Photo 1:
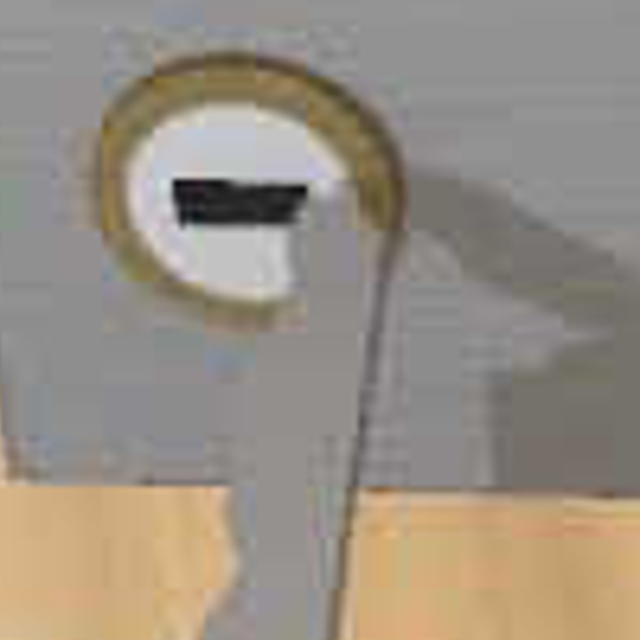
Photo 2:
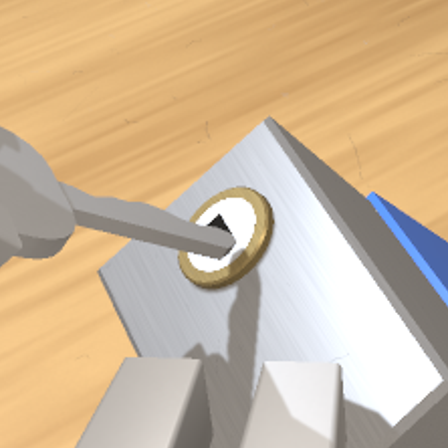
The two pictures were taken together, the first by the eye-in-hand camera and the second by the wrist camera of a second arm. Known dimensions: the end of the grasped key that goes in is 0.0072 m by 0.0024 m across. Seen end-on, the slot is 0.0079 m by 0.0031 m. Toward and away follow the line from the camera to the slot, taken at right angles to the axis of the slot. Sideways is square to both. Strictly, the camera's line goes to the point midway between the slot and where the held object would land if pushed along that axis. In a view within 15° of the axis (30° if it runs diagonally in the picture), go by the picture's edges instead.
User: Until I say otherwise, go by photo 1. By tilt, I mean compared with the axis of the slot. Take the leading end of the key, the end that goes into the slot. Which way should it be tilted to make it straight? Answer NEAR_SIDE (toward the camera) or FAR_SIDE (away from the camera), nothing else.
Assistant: FAR_SIDE
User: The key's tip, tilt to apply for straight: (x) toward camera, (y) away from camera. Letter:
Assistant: y
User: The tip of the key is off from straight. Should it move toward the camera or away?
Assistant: away
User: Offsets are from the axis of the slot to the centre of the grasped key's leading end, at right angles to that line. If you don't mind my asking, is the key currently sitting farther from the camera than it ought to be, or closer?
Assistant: closer
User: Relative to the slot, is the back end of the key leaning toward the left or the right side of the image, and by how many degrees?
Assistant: Toward the right side, 7.7 degrees
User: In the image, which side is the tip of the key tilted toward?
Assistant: Left
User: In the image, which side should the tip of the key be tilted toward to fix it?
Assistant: Right
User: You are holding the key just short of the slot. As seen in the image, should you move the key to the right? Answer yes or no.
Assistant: No
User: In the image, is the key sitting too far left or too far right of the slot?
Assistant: Right
